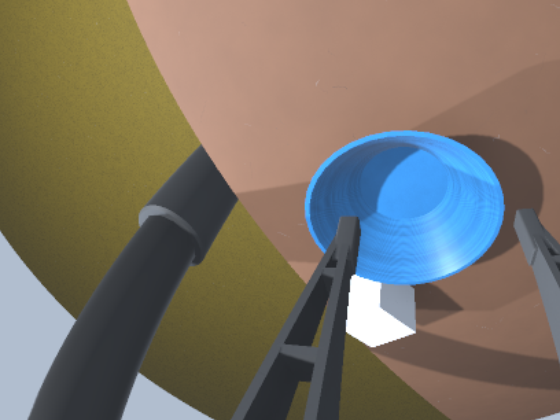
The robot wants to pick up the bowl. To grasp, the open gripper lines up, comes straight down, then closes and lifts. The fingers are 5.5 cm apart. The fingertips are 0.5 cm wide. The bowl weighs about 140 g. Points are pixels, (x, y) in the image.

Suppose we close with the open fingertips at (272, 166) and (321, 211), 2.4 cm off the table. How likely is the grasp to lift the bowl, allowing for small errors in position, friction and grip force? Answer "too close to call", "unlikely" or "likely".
unlikely
